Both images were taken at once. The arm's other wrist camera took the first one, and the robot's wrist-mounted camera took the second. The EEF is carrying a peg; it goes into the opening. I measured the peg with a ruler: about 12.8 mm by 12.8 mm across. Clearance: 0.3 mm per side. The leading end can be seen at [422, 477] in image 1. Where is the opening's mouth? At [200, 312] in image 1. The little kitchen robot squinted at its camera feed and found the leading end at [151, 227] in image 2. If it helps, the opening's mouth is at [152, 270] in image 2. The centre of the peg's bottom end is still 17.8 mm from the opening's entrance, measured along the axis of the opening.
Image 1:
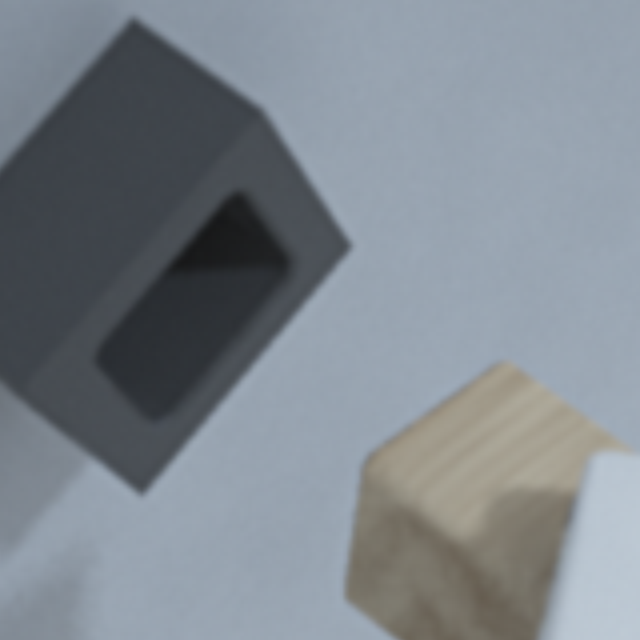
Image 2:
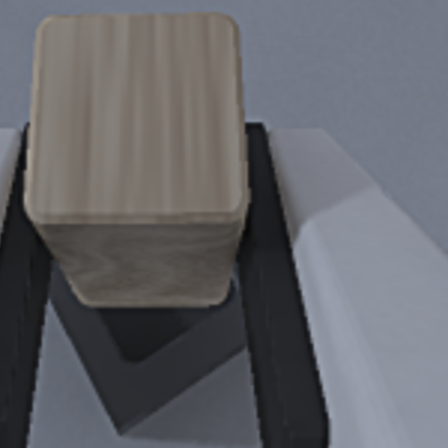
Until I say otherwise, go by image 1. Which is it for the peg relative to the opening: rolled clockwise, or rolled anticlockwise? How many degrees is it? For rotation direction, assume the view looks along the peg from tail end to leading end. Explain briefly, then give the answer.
Across its leading end, its midline runs from [352, 528] to [489, 428]
Matched to the opening, that would run from [357, 556] to [486, 399]
So it's rolled about 31° clockwise
Final answer: Clockwise, 31°
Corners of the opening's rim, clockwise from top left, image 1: [240, 185], [300, 269], [162, 432], [90, 359]
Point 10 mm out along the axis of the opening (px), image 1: [322, 404]
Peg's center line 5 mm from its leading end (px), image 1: [486, 525]
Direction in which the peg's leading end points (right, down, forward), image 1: [-0.77, -0.54, 0.35]
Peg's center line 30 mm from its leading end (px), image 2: [137, 117]
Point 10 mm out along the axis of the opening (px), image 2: [152, 248]
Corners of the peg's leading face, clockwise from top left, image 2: [86, 159], [217, 158], [222, 300], [81, 301]
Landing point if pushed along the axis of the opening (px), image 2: [151, 268]
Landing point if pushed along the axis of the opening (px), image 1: [201, 311]
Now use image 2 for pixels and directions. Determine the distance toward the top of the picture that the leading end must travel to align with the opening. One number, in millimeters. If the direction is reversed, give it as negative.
-0.1
